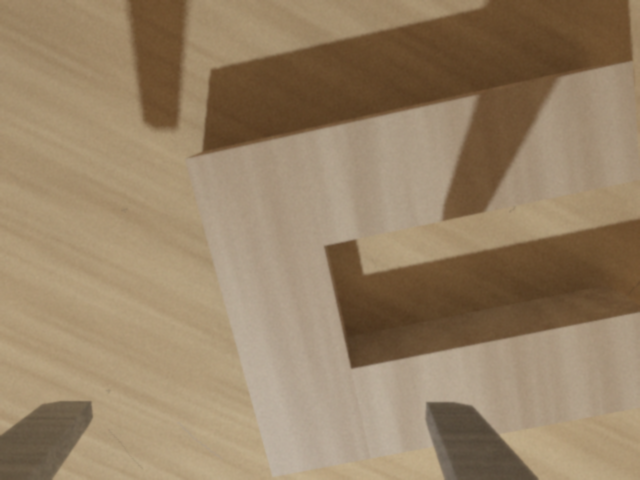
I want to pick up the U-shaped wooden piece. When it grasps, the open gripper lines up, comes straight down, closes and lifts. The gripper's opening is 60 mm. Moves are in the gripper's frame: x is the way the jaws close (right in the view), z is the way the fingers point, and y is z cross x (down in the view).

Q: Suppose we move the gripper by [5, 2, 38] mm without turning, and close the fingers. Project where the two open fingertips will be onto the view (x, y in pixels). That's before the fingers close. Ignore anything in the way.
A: [174, 332] and [414, 333]

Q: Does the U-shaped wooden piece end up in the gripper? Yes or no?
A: No
